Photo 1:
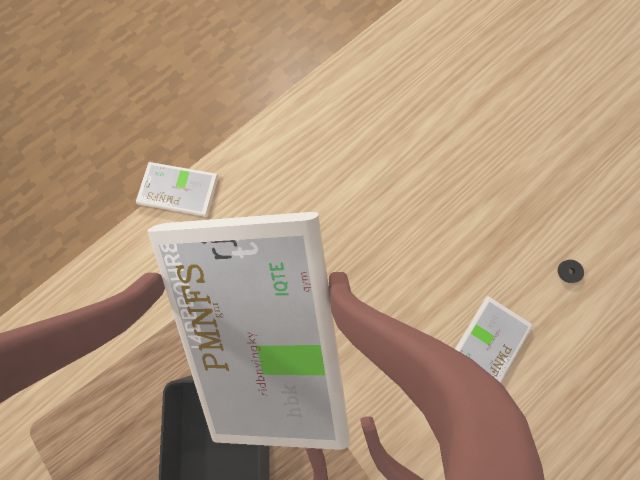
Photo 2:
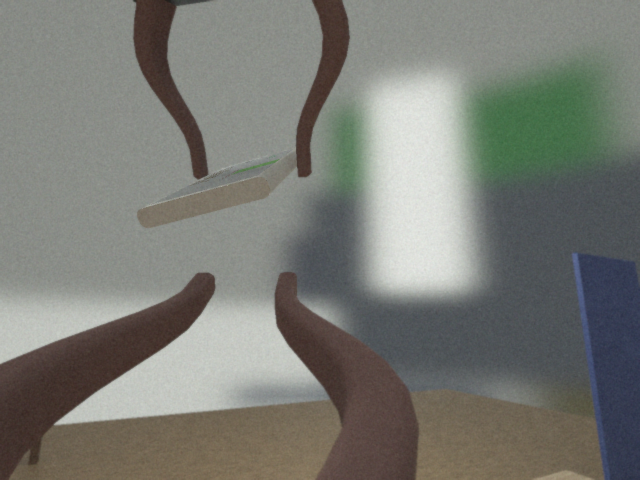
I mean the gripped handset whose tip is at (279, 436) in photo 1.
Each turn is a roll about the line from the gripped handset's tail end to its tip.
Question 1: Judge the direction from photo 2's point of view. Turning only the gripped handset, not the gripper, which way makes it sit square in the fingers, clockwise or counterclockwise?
Clockwise
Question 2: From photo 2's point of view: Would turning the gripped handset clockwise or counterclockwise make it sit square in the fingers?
Clockwise
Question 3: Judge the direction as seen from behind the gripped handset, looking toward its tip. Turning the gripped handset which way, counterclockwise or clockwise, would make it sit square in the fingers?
Counterclockwise
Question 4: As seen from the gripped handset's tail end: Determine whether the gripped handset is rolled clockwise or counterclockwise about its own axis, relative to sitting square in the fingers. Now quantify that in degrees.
Clockwise, 11.9 degrees
